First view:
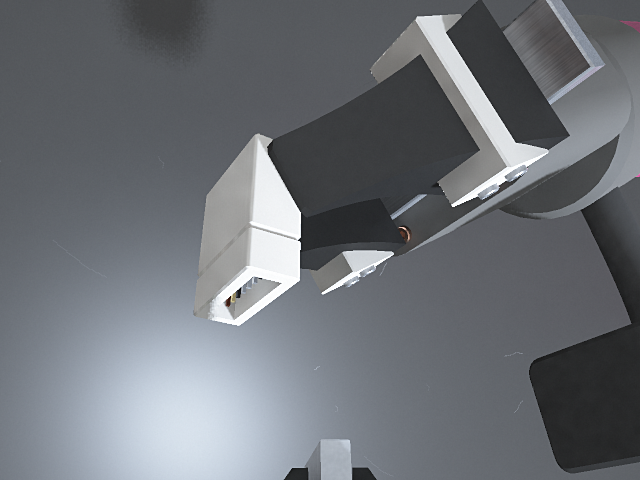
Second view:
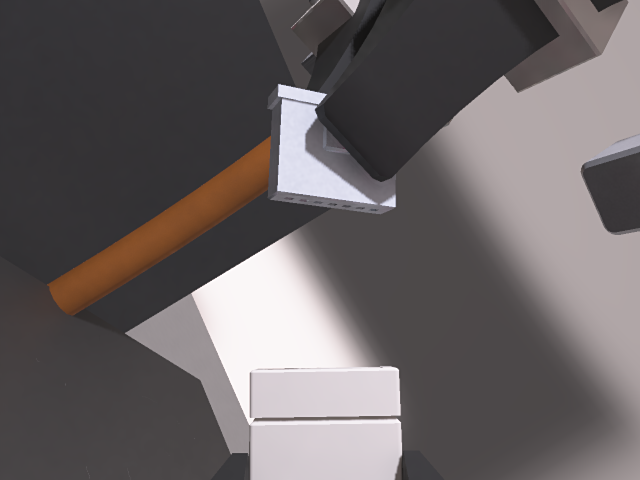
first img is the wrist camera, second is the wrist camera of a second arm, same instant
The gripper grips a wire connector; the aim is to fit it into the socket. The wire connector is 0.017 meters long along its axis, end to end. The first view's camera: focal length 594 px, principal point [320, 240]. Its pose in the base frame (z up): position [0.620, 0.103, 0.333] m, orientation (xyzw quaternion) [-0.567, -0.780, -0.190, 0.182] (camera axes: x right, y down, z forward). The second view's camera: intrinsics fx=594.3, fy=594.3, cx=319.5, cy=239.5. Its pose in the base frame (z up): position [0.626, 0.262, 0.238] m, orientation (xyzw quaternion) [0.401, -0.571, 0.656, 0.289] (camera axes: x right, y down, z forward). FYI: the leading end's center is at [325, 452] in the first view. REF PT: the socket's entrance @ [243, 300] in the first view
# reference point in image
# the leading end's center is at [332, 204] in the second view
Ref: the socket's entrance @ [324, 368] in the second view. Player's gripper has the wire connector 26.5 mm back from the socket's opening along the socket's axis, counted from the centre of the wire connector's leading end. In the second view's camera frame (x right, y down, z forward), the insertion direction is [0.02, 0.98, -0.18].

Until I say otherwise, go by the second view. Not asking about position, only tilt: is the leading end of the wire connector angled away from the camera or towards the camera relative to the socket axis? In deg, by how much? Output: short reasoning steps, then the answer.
Leading end at [332, 204]
10 mm back along its center line: [334, 145]
If it were straight, that would be at [331, 145]
The difference has a component of 0.1 px away from the camera
At about 2.05 px/mm, that's 0.1 / 2.05 = 0.0 mm
Its tail end leans asin(0.0 / 10) = 0° that way
=> 0°
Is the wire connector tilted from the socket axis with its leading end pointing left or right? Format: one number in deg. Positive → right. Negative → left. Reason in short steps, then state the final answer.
Leading end at [332, 204]
10 mm back along its center line: [334, 145]
If it were straight, that would be at [331, 145]
The difference has a component of 3.0 px right
At about 6.04 px/mm, that's 3.0 / 6.04 = 0.5 mm
Its tail end leans asin(0.5 / 10) = 3° that way, so its leading end points left
=> -3
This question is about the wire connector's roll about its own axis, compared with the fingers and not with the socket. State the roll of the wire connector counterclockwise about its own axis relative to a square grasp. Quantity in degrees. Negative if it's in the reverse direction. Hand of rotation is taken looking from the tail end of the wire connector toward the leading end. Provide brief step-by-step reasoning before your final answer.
Across its leading end, its midline runs from [272, 196] to [388, 211]
Square in the fingers, that would run from [276, 194] to [382, 213]
So it's rolled about 9° clockwise
=> -9
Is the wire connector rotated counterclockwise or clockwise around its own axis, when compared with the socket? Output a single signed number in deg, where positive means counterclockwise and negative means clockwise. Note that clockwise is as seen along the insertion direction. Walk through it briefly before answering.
Across its leading end, its midline runs from [272, 196] to [388, 211]
Matched to the socket, that would run from [269, 202] to [395, 206]
So it's rolled about 23° counterclockwise
=> 23
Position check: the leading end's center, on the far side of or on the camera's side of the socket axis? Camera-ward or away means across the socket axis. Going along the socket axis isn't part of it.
Camera's side
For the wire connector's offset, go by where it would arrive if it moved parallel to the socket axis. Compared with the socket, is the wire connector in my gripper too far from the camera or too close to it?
It's too close to the camera.
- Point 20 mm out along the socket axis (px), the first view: [235, 405]
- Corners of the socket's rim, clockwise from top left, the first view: [208, 315], [253, 275], [282, 283], [234, 320]
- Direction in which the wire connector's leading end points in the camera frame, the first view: [-0.02, -0.85, 0.53]
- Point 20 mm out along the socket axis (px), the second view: [322, 260]
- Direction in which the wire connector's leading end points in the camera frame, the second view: [-0.03, 0.98, -0.19]
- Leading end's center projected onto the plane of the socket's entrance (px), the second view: [335, 371]
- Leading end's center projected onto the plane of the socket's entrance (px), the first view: [325, 314]
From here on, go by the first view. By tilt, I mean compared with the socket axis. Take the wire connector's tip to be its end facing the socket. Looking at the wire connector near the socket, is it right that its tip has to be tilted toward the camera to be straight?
Yes
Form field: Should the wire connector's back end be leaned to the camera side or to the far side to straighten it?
The back end should be leaned 3° to the far side.
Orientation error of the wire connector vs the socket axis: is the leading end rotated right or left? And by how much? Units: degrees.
1° left
